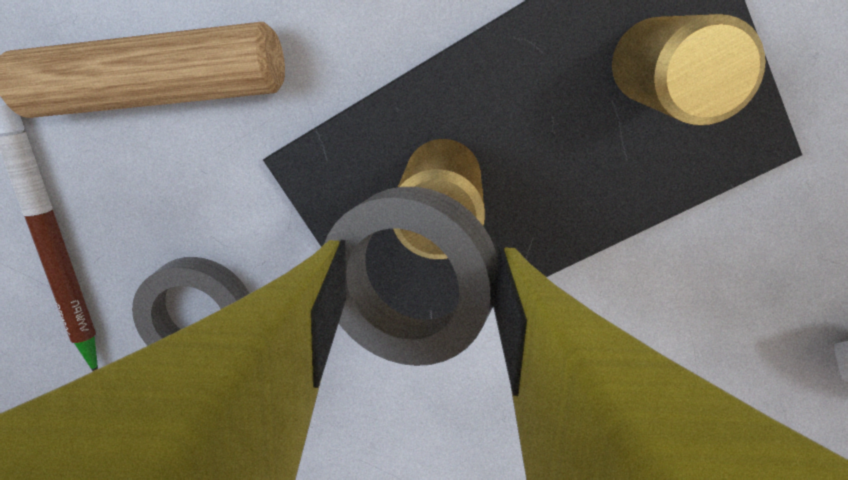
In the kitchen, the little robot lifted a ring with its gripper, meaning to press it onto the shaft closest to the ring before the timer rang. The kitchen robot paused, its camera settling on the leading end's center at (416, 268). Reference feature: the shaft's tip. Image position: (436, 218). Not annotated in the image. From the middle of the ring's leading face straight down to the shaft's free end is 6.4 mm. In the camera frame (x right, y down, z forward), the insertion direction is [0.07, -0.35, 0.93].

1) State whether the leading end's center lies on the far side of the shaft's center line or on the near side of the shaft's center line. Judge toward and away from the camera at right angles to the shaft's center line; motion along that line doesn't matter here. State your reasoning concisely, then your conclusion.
Leading end at (416, 268), shaft at (436, 218)
Gap along the axis ≈ 6.4 mm
Pushed straight on, it lands at (418, 258)
Its miss has a component of 42.8 px to the far side
Scale that way ≈ 3.83 px/mm
Offset = 42.8 / 3.83 = 11.2 mm
Answer: Far side

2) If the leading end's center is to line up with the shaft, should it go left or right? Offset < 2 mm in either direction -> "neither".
Right

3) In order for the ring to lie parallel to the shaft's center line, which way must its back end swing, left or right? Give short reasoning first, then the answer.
Leading end at (416, 268)
10 mm back along its center line: (401, 285)
If it were straight, that would be at (413, 286)
The difference has a component of 11.4 px left
At about 4.51 px/mm, that's 11.4 / 4.51 = 2.5 mm
Its back end leans asin(2.5 / 10) = 14° that way, so its leading end points right
Answer: Right
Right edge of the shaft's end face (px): (475, 224)
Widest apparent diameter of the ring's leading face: 169 px
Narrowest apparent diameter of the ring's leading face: 147 px
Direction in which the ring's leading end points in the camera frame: [0.32, -0.32, 0.89]
